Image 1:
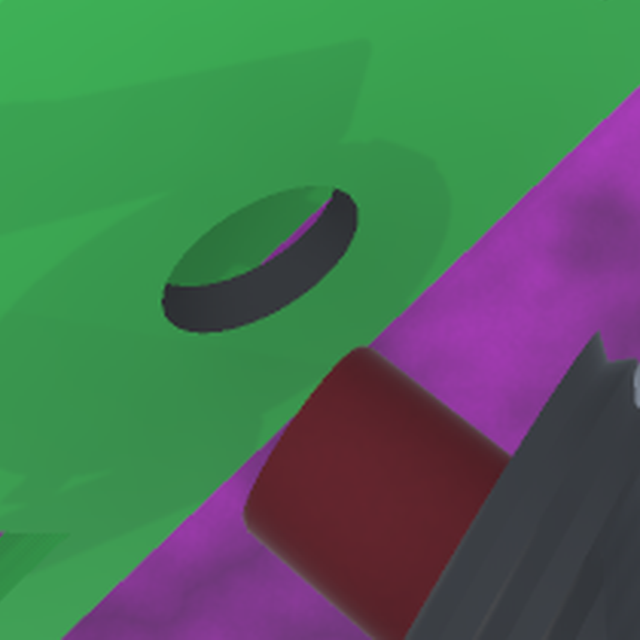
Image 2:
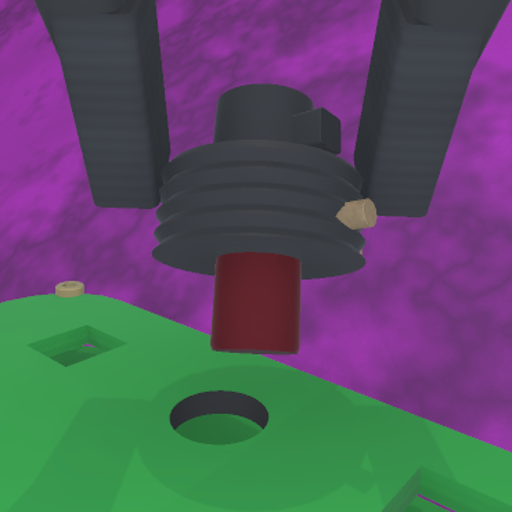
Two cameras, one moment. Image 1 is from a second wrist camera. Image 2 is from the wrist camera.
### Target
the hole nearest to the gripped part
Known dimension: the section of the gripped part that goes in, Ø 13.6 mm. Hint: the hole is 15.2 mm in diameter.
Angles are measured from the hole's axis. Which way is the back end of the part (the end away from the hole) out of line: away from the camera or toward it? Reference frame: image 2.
Away from the camera
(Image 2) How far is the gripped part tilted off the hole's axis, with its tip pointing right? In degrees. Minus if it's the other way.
-2
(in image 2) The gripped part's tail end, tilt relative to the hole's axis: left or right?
Right
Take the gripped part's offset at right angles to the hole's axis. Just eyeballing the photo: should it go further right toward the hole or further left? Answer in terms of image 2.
It should go further left.
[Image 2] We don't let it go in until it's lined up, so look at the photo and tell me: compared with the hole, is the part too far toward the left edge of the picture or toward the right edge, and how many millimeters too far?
Toward the right edge, 5.1 mm
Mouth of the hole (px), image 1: (264, 260)
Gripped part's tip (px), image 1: (306, 431)
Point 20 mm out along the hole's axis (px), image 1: (380, 517)
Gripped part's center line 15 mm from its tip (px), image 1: (480, 573)
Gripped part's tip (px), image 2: (254, 352)
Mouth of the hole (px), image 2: (219, 415)
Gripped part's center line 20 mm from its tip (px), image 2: (260, 224)
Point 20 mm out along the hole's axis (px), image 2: (222, 291)
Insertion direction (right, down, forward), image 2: [-0.03, 0.98, 0.19]
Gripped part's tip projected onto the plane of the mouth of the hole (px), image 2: (252, 416)
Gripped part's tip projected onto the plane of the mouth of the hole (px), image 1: (251, 304)
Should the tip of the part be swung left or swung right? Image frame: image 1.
It should be swung right.
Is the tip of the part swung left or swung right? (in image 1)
It's swung left.
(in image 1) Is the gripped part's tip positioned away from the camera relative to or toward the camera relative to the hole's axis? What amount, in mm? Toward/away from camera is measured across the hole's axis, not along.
4.7 mm away
